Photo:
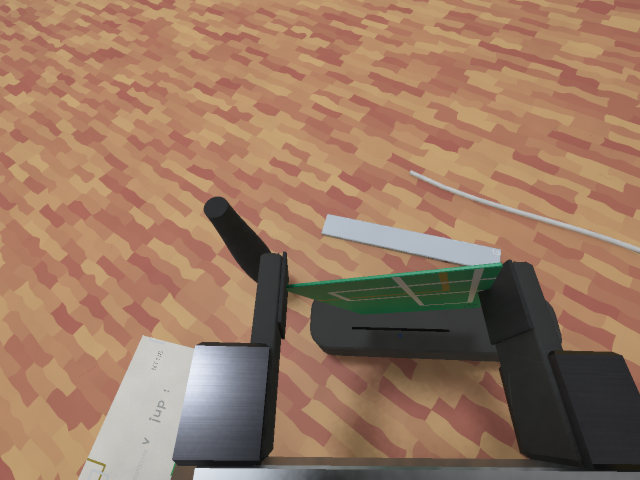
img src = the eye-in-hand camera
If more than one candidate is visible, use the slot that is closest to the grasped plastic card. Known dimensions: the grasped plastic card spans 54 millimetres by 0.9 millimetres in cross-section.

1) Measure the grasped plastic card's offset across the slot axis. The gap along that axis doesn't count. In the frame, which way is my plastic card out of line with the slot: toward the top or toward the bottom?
top
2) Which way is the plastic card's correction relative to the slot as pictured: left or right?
Left
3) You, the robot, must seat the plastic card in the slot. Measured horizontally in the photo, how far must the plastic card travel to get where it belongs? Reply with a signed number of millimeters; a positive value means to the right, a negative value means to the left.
-5 mm
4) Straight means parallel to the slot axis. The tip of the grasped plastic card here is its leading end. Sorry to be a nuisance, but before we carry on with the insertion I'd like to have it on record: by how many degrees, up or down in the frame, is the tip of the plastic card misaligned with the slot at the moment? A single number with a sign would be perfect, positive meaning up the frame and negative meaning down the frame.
+7°
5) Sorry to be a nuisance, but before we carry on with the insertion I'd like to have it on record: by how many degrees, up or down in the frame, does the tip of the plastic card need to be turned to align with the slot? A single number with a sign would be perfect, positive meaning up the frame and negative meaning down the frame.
-7°
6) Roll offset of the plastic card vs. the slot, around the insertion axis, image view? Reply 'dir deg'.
ccw 2
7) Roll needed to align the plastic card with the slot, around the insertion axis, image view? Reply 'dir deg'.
cw 2
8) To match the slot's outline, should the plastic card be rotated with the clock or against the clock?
with
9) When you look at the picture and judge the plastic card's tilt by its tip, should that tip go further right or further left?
The tip should go further left.
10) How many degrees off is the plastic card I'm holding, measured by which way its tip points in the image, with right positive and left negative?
16°
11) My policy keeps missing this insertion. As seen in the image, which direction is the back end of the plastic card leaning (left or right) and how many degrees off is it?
Left, 16 degrees
